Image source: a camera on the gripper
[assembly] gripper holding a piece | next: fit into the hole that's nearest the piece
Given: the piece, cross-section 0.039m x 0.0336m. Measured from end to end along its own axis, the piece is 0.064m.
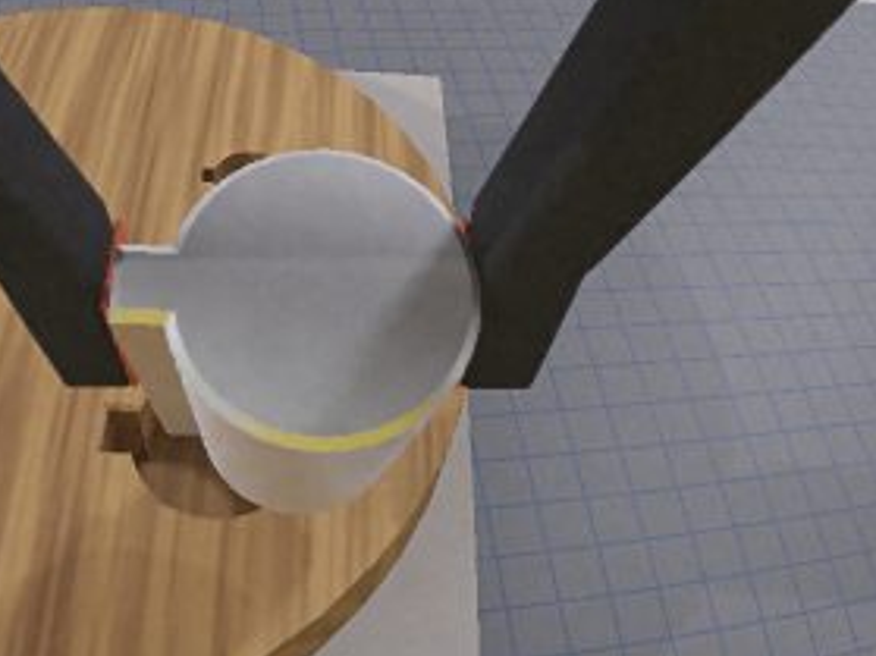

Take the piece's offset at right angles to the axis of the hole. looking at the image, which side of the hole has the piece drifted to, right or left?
right

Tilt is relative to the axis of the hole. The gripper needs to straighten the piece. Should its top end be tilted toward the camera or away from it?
away

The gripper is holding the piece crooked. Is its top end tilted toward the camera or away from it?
toward

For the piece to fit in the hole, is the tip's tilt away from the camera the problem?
Yes

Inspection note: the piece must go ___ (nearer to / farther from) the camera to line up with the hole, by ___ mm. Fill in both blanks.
Farther from, 8.5 mm

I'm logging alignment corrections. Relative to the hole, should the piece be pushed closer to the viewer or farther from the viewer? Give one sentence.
It should be pushed farther from the viewer.

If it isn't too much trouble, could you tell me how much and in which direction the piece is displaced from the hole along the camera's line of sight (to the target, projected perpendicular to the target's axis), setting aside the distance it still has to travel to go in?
8.5 mm toward the camera
